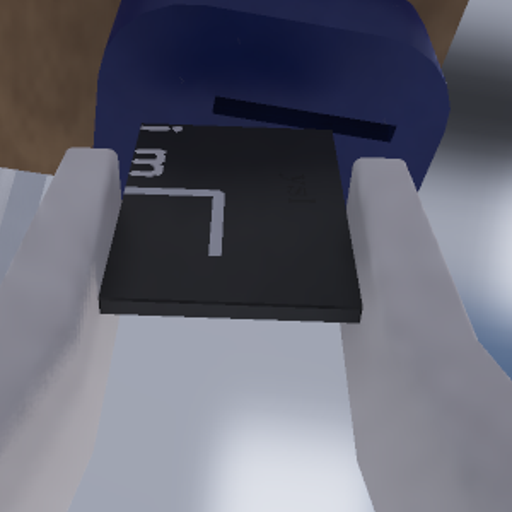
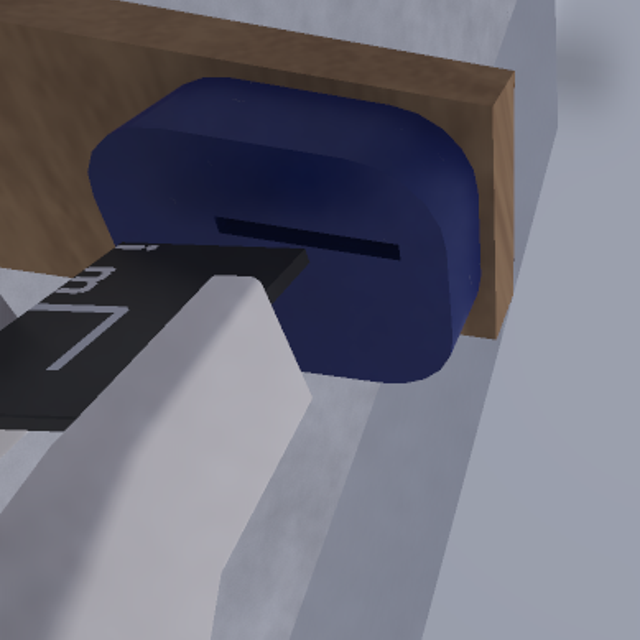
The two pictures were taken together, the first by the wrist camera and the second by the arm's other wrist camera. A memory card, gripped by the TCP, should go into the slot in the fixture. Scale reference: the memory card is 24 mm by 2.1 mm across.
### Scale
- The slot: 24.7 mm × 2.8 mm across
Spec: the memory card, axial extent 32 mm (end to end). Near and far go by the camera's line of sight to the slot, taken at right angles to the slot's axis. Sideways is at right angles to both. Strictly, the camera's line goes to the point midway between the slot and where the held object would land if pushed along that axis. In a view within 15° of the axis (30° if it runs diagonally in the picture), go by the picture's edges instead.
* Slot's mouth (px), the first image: (304, 119)
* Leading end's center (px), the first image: (236, 132)
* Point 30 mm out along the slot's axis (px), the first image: (318, 283)
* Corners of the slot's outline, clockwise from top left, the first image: (215, 96), (396, 125), (390, 142), (211, 113)
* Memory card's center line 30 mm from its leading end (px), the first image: (230, 296)
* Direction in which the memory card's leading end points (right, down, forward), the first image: [0.03, -0.58, 0.81]
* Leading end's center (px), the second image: (217, 251)
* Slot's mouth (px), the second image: (308, 238)
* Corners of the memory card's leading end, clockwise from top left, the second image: (123, 241), (305, 247), (310, 261), (130, 255)
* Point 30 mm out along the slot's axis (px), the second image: (181, 397)
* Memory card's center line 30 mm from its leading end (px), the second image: (38, 409)
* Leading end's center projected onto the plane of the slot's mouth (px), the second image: (240, 227)
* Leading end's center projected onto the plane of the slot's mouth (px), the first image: (237, 108)

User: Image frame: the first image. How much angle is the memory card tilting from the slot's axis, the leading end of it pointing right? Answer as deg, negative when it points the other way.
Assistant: -1

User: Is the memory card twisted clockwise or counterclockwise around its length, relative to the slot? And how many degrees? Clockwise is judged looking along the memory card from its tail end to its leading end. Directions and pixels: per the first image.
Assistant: Counterclockwise, 8°

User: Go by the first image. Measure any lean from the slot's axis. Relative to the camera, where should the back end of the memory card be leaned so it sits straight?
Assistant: Away from the camera

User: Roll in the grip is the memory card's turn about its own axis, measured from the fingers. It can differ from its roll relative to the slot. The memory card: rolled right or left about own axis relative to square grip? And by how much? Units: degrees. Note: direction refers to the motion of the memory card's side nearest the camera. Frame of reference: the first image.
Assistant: 0°

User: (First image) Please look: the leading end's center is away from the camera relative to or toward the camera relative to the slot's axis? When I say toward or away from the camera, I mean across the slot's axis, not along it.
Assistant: Toward

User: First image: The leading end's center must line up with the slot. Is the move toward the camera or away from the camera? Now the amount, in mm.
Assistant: Away, 2.1 mm
